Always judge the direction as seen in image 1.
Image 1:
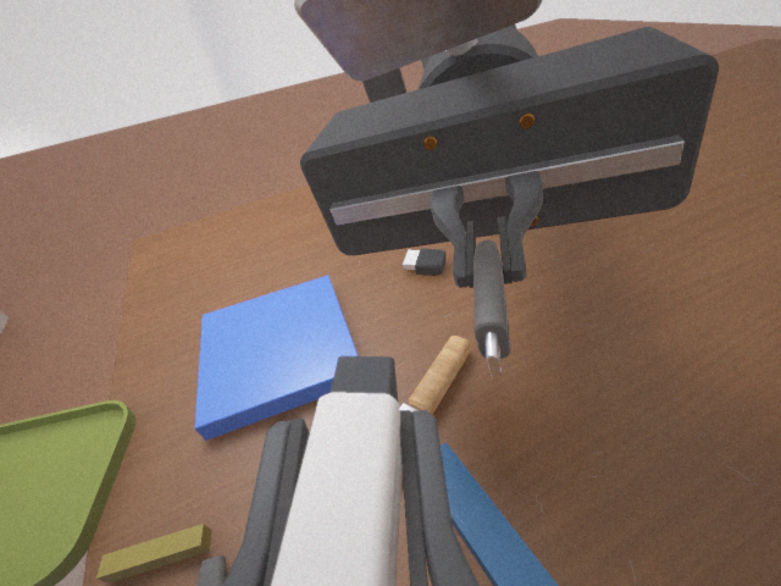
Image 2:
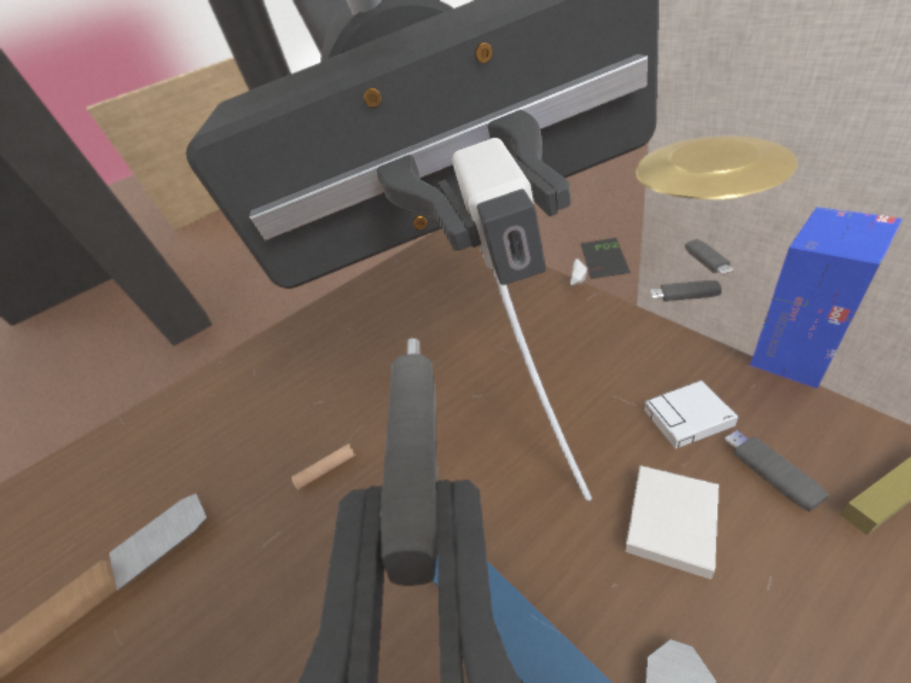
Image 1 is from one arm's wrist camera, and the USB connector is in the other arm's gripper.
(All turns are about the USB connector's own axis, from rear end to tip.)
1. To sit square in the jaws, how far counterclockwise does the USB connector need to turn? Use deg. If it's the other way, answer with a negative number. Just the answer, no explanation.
-2
